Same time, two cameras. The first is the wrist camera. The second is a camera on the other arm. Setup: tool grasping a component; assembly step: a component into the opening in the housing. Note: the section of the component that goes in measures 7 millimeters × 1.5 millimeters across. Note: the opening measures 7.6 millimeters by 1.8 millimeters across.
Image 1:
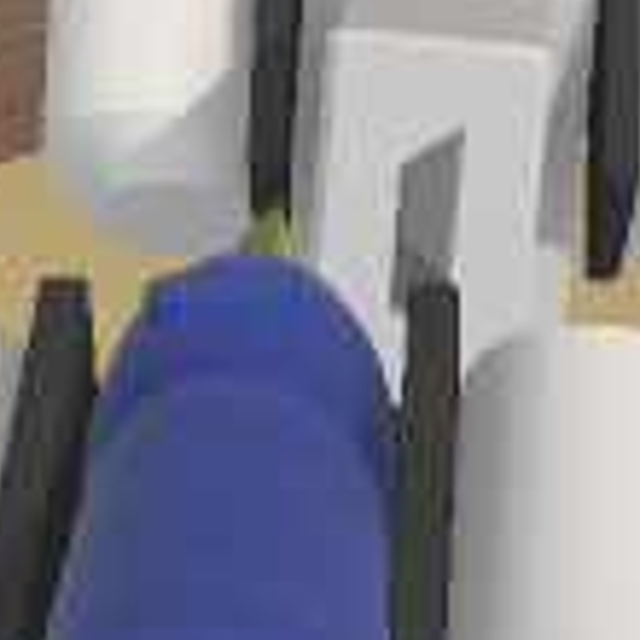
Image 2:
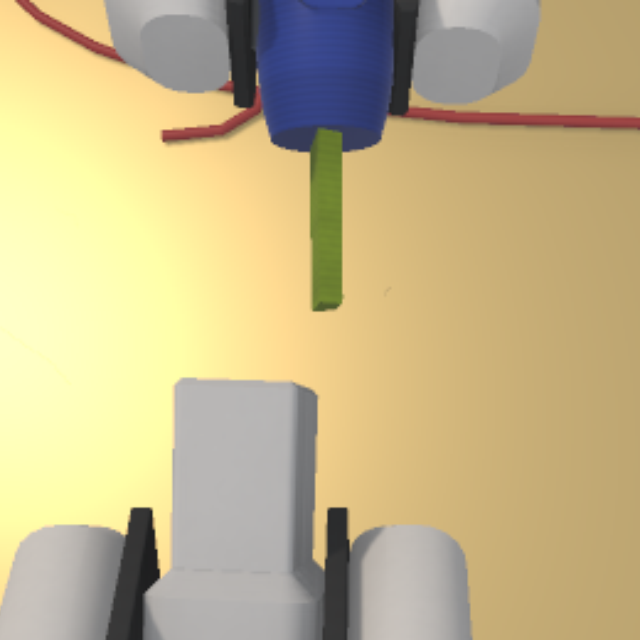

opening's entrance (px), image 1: (421, 244)
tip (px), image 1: (269, 308)
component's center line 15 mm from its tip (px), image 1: (248, 458)
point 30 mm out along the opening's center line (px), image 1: (371, 555)
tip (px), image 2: (327, 307)
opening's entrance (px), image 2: (250, 383)
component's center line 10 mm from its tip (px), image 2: (325, 138)
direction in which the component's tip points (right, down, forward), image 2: [0.01, 0.99, 0.14]
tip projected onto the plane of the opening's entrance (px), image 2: (324, 387)
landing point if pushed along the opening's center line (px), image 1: (281, 267)
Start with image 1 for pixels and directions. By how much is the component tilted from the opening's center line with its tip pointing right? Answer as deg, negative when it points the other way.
-2
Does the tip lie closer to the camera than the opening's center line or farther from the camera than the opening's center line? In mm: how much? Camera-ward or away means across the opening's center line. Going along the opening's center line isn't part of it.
1.8 mm farther
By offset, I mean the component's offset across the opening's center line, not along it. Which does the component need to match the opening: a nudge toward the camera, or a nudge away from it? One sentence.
It needs a nudge toward the camera.
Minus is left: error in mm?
-4.2 mm
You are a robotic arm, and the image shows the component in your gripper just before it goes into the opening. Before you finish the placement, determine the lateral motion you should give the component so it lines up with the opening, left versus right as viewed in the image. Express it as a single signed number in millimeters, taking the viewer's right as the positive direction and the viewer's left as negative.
+4.2 mm
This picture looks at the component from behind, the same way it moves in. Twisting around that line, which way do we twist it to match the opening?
Clockwise.
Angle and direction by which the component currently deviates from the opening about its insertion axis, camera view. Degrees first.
9° counterclockwise
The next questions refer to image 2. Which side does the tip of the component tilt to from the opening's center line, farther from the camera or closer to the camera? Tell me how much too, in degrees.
0°
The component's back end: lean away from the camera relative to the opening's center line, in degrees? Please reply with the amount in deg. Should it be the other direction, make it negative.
0
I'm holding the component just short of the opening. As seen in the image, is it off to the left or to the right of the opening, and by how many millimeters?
To the right, 4.5 mm
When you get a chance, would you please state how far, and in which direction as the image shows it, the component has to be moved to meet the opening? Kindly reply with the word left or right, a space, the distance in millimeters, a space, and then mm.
left 4.5 mm
